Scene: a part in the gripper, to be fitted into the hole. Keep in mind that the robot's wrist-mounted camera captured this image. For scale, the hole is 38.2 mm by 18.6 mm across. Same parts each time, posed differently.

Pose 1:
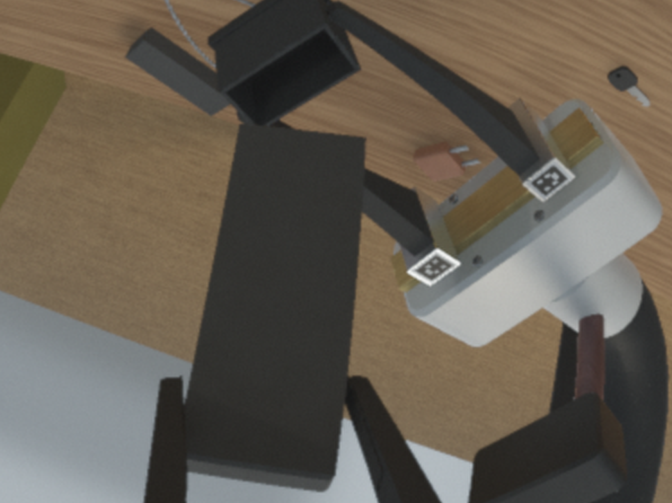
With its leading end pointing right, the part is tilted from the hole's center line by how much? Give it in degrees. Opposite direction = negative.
14.9

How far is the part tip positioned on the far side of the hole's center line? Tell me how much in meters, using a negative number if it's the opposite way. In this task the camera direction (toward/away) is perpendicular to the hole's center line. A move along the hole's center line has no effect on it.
0.0044

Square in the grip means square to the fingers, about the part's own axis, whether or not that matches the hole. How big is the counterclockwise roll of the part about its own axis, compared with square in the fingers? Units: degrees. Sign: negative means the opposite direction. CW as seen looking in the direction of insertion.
7.9

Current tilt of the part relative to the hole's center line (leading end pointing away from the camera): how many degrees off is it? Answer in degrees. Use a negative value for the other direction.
-9.9

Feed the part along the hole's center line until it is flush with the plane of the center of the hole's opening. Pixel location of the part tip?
(289, 92)

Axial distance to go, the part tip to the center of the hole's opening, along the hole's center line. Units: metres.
0.0281 m

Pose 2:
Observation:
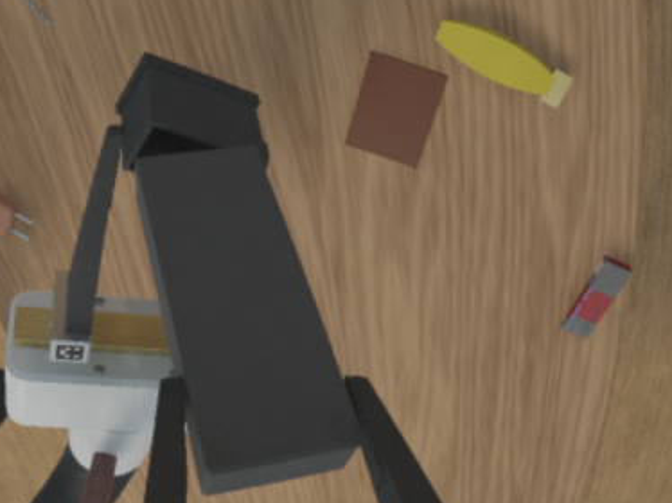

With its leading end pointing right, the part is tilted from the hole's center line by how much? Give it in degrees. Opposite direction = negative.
-7.0

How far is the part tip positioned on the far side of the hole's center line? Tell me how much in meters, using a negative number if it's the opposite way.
-0.0065

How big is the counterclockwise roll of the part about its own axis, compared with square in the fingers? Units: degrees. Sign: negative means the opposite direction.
-0.4

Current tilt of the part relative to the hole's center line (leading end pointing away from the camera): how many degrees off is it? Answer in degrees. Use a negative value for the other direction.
-3.9

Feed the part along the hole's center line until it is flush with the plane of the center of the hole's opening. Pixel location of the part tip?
(191, 150)

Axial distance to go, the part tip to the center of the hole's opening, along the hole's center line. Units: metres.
0.0084 m

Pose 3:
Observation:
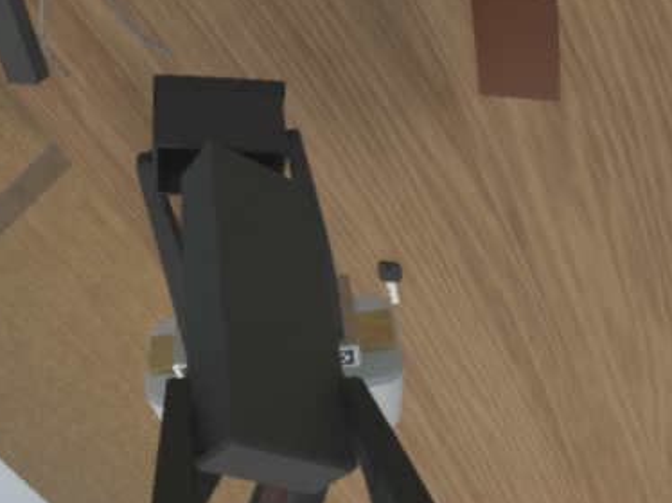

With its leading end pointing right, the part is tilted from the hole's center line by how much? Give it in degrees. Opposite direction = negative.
-2.8

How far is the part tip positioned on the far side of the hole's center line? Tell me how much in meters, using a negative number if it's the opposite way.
0.0010

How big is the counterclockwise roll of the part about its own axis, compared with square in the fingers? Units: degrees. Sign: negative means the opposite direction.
-28.8

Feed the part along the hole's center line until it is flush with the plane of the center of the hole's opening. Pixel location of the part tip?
(244, 174)

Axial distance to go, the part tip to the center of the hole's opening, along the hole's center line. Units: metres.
0.0021 m
